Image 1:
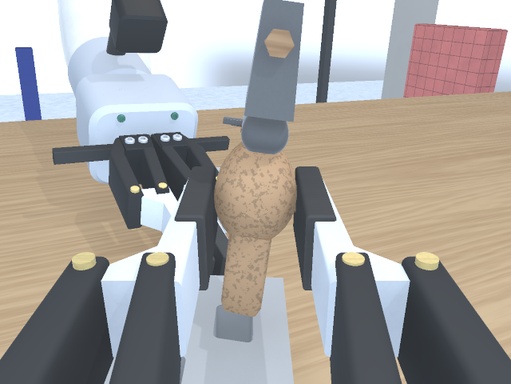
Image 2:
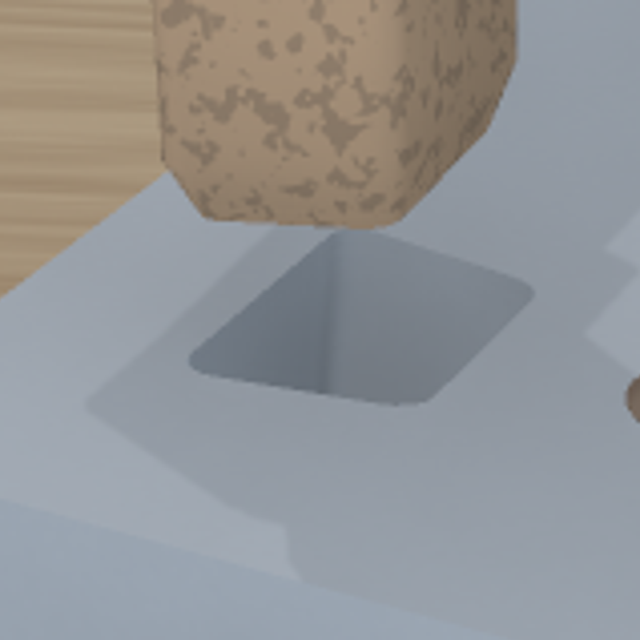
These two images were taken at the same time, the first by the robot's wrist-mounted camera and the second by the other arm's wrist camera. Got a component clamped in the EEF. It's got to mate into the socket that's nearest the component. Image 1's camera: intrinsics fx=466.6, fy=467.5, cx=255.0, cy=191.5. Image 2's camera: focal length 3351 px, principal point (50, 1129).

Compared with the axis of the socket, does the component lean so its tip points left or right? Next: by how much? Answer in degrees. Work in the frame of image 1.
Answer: 5° left

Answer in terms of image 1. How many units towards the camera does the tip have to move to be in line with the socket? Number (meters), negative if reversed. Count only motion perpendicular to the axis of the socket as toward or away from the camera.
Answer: 0.000

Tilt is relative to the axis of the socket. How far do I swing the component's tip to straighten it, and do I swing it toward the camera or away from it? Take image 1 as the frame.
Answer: 3°, away from the camera

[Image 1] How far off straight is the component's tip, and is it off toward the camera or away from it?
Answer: 3°, toward the camera

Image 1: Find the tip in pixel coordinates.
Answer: (240, 300)

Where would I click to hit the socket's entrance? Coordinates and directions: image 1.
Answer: (233, 320)

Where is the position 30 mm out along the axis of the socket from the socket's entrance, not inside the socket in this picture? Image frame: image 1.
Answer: (236, 245)

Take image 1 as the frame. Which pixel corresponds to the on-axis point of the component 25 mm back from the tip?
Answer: (249, 234)

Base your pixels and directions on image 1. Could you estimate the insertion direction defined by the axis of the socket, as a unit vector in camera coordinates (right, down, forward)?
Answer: [-0.04, 0.93, 0.37]

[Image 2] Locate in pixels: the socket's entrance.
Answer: (372, 319)

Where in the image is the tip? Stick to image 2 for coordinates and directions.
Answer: (352, 162)

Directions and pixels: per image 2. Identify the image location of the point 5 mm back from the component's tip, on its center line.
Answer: (349, 73)

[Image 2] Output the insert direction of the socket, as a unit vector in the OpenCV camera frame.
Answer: [-0.03, 0.78, 0.62]

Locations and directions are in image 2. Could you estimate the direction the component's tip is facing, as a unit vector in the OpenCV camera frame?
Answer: [0.08, 0.77, 0.63]

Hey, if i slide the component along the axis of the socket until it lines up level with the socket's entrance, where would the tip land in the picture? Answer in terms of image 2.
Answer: (339, 310)

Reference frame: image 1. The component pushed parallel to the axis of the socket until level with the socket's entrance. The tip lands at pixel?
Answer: (239, 321)
